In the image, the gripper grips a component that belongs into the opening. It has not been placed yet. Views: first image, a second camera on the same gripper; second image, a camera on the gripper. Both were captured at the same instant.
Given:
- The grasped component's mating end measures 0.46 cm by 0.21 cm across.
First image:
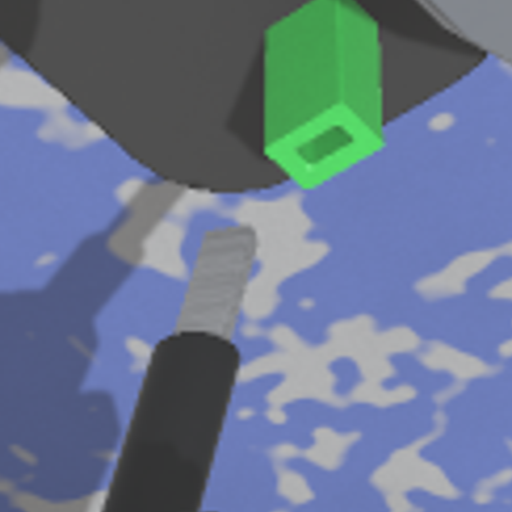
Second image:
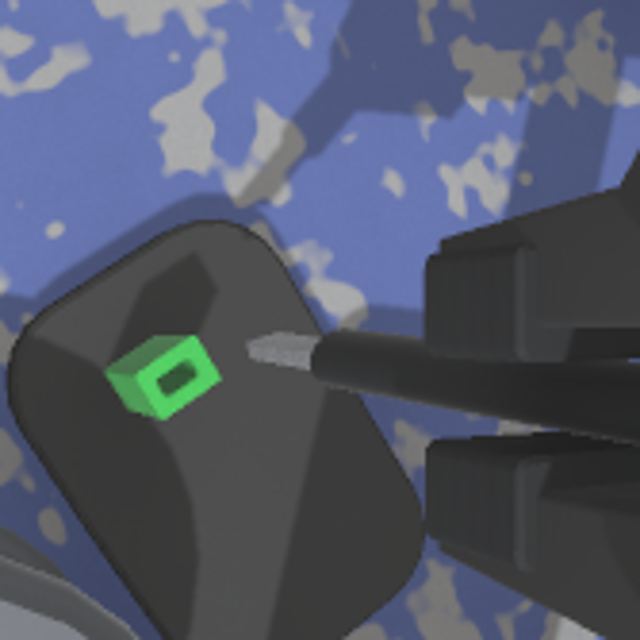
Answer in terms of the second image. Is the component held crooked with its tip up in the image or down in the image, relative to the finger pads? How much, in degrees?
3.4 degrees up
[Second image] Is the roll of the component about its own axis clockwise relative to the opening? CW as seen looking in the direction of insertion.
Yes
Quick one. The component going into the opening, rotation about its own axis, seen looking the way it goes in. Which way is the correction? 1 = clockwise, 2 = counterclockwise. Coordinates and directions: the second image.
2
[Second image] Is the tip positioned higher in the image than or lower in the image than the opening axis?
Higher
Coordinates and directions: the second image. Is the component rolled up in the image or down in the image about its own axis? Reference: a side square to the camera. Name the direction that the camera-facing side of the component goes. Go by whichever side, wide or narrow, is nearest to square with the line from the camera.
Down
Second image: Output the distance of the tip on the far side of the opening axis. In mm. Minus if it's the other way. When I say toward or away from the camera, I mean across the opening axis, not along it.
+8.2
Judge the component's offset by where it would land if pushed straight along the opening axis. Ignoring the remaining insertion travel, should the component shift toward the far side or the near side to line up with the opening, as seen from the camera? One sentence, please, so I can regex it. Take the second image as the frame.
It should shift toward the near side.
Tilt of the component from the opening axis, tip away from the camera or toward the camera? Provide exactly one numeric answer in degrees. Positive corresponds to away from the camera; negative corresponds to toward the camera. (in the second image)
-10.0
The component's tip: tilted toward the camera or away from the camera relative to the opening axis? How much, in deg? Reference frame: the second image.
10.0 degrees toward
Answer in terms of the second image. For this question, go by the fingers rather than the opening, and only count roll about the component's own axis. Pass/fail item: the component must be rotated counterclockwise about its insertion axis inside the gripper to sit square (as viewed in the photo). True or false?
False
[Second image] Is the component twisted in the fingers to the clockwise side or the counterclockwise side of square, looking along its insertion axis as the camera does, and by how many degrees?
the counterclockwise side, 13.9 degrees
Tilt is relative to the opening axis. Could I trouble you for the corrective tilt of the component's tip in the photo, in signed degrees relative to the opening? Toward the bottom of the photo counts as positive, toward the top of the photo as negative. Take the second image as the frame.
+2.9°
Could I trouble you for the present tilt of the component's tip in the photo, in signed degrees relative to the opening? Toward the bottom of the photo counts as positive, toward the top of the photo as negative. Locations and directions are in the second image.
-2.9°
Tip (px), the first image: x=232, y=236
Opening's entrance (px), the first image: x=323, y=147
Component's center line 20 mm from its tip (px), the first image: x=185, y=394
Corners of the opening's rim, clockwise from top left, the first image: x=293, y=152, x=337, y=125, x=354, y=142, x=310, y=168
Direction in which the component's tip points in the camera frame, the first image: [0.16, -0.71, 0.69]
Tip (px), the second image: x=264, y=345
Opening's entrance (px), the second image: x=178, y=377
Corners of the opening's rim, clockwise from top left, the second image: x=156, y=380, x=189, y=357, x=200, y=374, x=166, y=397
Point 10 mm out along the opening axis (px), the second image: x=203, y=381
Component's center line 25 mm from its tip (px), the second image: x=393, y=365
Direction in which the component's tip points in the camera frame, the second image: [-0.66, -0.06, 0.75]
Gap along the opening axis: 6.5 mm
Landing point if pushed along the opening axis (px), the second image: x=245, y=344
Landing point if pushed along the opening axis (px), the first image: x=233, y=186
